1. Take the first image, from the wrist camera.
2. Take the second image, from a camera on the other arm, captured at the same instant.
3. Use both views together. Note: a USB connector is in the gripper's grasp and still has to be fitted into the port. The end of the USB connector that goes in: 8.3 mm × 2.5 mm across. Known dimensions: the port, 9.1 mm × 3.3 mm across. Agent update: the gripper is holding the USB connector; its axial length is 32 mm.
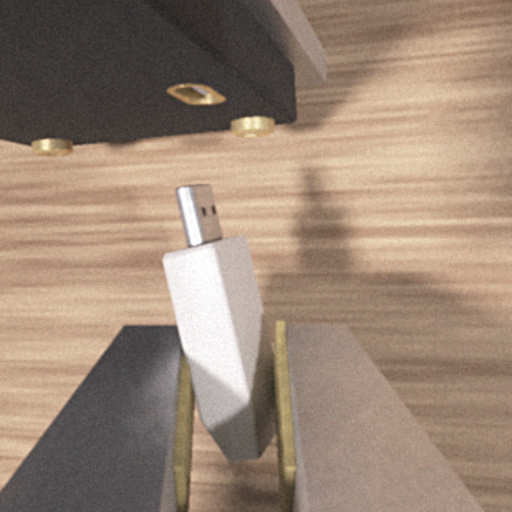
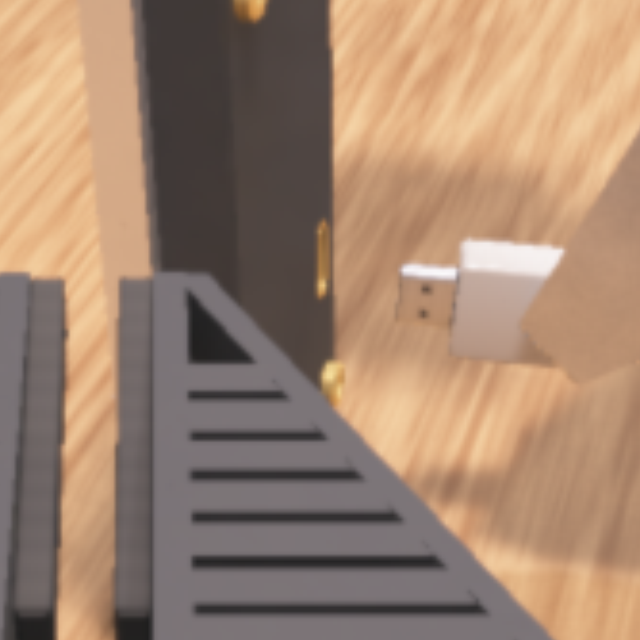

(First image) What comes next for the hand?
Tilt the USB connector's rear end 10° left, pivoting on its tip. Move the USB connector 0.0011 m right and 0.0030 m towards the camera. Then guide it straight in.
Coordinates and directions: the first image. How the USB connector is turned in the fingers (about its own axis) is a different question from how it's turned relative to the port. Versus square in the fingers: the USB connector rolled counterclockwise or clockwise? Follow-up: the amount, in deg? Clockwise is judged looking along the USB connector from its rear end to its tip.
Counterclockwise, 17°
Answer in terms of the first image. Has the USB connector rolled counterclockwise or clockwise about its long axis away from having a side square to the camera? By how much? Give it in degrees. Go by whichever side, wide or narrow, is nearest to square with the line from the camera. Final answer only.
Counterclockwise, 19°
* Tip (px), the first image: (193, 186)
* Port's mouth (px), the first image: (197, 95)
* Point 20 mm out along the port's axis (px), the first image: (206, 268)
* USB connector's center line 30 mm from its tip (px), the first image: (249, 430)
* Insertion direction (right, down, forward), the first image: [-0.05, -1.00, 0.02]
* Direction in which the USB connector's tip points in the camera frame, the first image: [-0.23, -0.97, -0.01]
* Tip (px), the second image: (398, 293)
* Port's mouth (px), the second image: (322, 259)
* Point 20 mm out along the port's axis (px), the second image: (481, 276)
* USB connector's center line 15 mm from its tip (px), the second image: (520, 305)
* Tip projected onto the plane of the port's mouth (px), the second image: (318, 284)
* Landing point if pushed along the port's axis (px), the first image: (188, 101)
